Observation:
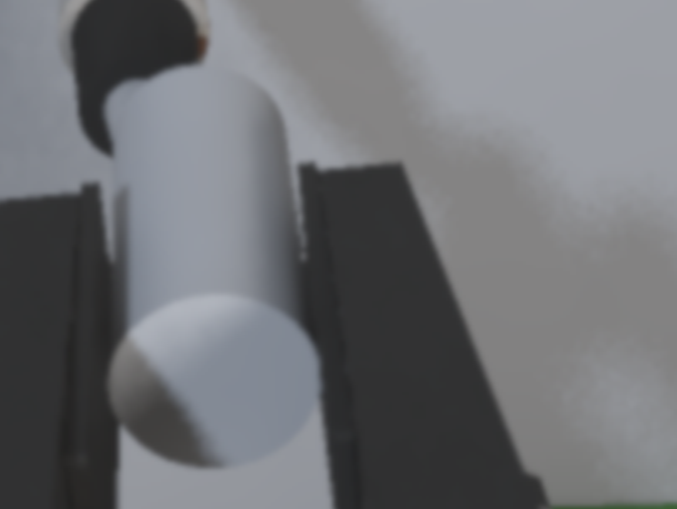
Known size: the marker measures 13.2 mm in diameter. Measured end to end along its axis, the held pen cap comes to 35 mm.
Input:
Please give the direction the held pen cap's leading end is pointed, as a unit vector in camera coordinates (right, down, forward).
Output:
[-0.04, -0.37, 0.93]

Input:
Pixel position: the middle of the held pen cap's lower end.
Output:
(200,140)

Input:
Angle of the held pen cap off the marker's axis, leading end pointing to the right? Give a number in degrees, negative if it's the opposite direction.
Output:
2

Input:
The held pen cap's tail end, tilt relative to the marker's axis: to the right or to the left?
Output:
Left

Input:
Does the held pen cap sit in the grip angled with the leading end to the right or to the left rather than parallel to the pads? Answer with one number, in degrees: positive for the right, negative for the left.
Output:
-1

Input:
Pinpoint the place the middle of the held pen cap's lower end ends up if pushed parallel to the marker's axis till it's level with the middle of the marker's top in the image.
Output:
(199,138)

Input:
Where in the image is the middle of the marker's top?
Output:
(143,164)

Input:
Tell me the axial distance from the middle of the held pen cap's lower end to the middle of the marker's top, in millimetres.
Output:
0 mm

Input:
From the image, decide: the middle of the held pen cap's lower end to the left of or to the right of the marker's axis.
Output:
Right

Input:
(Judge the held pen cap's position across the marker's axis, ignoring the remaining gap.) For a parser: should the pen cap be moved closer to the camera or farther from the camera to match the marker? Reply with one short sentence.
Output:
It should be moved farther from the camera.

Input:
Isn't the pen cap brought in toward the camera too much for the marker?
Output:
Yes

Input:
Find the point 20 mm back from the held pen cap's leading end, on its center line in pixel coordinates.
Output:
(207,267)
